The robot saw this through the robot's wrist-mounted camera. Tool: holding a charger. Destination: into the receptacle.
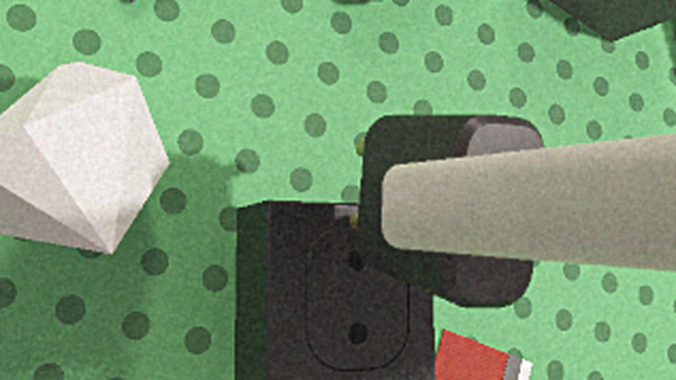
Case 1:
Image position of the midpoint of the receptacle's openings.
(358, 296)
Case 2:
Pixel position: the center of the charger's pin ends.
(359, 184)
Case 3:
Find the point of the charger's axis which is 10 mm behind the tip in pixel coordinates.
(377, 188)
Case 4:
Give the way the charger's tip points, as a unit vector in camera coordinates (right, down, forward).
[-0.37, -0.08, 0.93]
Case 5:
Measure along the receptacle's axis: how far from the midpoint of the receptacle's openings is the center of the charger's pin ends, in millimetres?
4.1 mm
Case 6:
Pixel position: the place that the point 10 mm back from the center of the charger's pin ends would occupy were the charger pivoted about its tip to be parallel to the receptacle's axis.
(377, 180)
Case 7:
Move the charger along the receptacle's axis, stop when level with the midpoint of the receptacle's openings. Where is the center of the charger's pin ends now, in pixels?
(352, 186)
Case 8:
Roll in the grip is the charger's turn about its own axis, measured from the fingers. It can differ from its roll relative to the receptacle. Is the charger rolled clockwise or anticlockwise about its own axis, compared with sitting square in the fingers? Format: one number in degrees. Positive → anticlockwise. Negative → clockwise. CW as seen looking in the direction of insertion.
1
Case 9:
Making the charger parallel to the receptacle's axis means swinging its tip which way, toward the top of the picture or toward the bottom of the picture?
Down
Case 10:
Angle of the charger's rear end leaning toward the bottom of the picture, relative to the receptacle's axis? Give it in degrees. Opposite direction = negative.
12
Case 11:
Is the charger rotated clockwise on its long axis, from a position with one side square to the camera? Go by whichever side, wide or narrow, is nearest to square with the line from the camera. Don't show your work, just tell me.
No
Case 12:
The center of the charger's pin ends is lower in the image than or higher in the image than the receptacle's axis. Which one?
Higher
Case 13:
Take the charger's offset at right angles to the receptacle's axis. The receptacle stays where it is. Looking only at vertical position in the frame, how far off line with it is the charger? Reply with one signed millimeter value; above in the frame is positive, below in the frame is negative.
+29.0 mm
